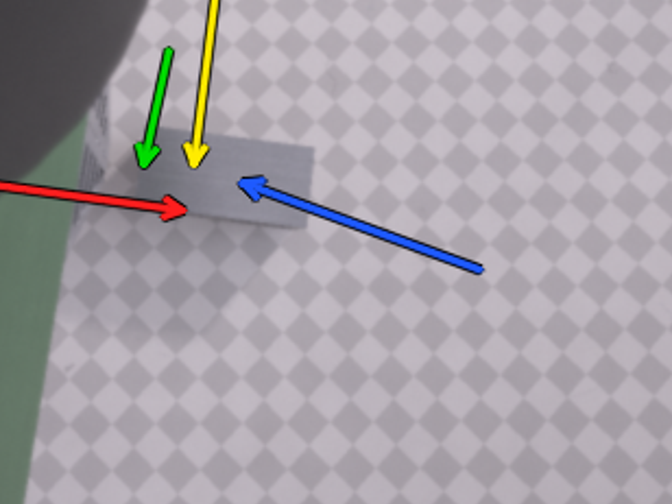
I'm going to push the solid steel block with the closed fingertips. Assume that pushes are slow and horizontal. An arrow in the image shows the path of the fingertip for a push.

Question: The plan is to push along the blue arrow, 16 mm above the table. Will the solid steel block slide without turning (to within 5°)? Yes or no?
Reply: Yes
